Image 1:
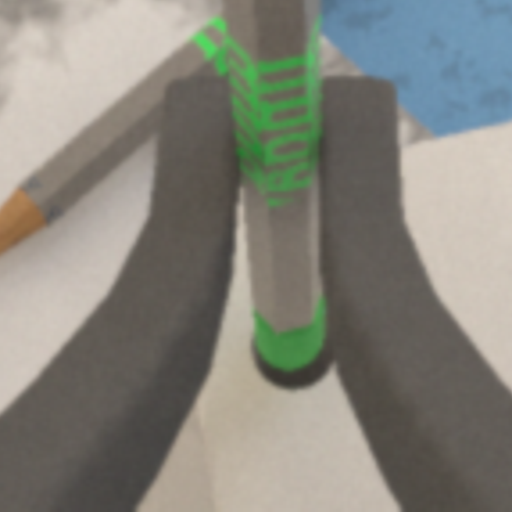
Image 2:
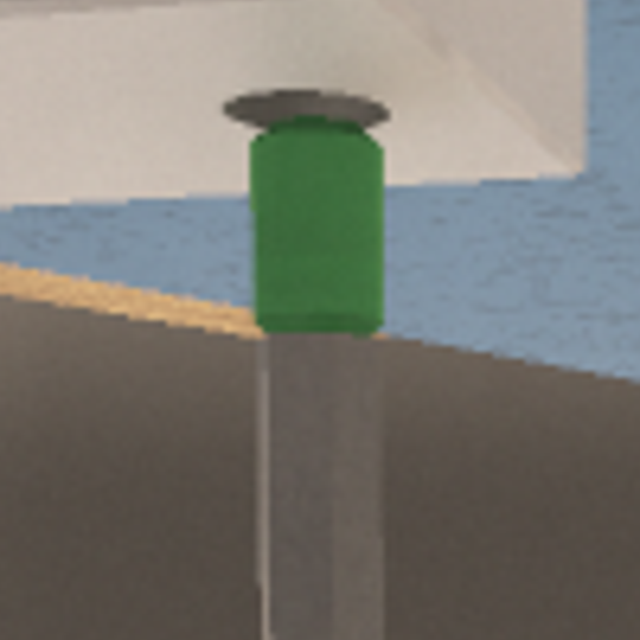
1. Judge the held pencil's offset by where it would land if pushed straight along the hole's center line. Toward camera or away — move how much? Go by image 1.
0.7 mm toward the camera.

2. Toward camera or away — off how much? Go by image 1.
0.7 mm away from the camera.

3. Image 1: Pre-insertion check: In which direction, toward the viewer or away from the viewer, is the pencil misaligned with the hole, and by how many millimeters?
Away from the viewer, 0.7 mm
